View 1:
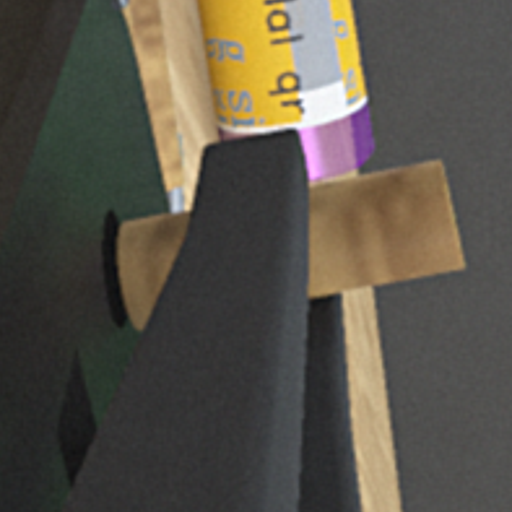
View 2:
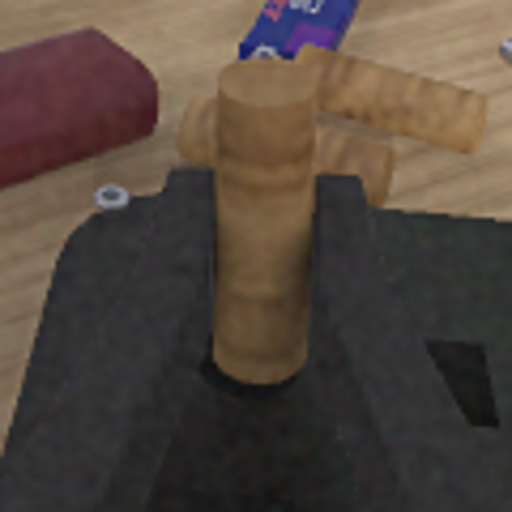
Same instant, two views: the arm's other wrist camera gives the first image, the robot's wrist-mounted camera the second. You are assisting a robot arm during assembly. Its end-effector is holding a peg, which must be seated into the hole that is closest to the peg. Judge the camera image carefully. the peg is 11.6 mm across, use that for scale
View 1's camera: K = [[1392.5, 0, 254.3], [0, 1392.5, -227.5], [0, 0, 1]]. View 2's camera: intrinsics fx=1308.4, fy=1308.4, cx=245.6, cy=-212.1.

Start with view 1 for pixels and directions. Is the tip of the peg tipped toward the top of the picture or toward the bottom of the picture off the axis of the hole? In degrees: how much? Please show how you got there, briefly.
Tip at (133, 275)
30 mm back along its center line: (393, 224)
If it were straight, that would be at (396, 239)
The difference has a component of 15.2 px toward the top of the picture
At about 9.53 px/mm, that's 15.2 / 9.53 = 1.6 mm
Its back end leans asin(1.6 / 30) = 3° that way, so its tip points toward the bottom of the picture
So: 3 deg down

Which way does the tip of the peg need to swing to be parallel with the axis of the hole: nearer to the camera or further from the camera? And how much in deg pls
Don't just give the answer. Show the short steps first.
If it were straight, the peg would be seen about 78° from end-on
It's seen about 76° from end-on
Its back end leans 78 - 76 = 2° nearer to the camera, so its tip points further from the camera
So: 2 deg nearer

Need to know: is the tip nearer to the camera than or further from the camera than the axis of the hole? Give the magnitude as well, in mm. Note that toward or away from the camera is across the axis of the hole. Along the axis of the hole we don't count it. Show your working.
View 1: tip at (133, 275), hole at (115, 268)
View 2: tip at (259, 349), hole at (247, 361)
Let g be the gap along the axis, d the offset away from view 1's camera, and s the offset downward in view 1
s ≈ 1.0 mm
In view 1 it looks 1.8 mm out along the axis: 0.98 g + 0.22 d = 1.8
In view 2 it looks 1.3 mm across the axis (right is positive): 0.53 d + 0.85 s = 1.3
Solving: g = 1.6 mm, d = 0.8 mm
So: 0.8 mm further
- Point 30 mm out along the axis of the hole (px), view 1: (380, 232)
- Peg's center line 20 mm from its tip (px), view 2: (263, 207)
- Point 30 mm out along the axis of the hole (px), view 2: (269, 145)
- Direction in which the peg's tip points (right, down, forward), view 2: [-0.02, 0.96, 0.28]
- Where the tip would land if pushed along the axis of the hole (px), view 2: (258, 361)
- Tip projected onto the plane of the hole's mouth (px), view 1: (118, 277)
